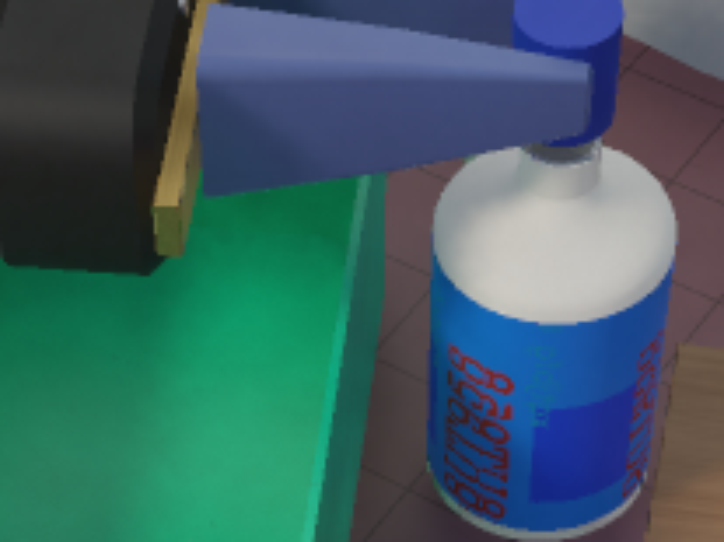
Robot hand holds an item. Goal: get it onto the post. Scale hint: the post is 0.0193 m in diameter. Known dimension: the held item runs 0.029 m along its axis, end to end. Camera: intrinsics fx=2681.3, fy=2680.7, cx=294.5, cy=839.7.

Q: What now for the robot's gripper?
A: It's lined up and straight, so slide it straight on.
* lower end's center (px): [561, 111]
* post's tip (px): [561, 138]
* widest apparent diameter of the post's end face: 82 px
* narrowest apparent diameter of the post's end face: 56 px
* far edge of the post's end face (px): [563, 110]
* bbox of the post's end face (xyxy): [520, 110, 602, 167]
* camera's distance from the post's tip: 65.2 cm
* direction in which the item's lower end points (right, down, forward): [0.03, 0.55, 0.83]
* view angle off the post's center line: 48°
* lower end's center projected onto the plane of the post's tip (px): [559, 138]
